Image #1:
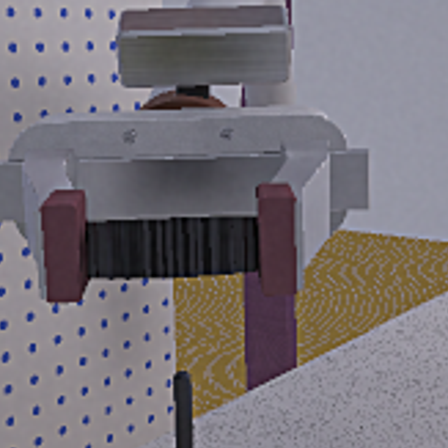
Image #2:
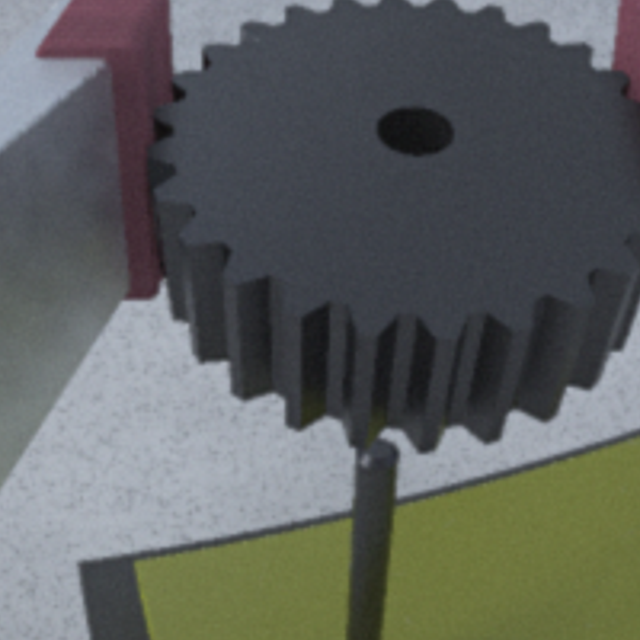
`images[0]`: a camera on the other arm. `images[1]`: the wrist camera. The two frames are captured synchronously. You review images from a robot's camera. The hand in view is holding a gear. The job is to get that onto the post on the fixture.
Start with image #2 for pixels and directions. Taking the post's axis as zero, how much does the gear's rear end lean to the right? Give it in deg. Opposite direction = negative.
2

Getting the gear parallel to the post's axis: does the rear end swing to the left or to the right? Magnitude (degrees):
Left, 2 deg

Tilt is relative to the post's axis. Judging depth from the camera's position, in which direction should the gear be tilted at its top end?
Away from the camera's position

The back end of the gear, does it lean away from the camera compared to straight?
No

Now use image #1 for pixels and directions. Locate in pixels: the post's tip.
[182, 373]

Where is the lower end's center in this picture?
[173, 273]

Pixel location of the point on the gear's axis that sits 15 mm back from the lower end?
[171, 219]

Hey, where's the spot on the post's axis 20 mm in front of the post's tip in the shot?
[179, 304]

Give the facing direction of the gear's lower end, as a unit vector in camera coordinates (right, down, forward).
[0.04, 1.00, -0.02]

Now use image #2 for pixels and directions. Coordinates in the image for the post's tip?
[377, 447]

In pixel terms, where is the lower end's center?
[403, 250]

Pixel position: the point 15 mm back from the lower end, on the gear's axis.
[415, 132]

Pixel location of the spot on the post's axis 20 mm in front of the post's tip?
[386, 315]

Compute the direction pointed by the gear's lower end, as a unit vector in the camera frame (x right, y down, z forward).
[0.00, 0.82, 0.58]

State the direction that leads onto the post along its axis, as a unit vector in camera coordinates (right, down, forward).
[0.00, 0.91, 0.41]

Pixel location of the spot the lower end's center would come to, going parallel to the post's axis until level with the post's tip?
[389, 450]

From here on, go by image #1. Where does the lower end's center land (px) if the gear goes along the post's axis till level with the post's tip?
[177, 372]
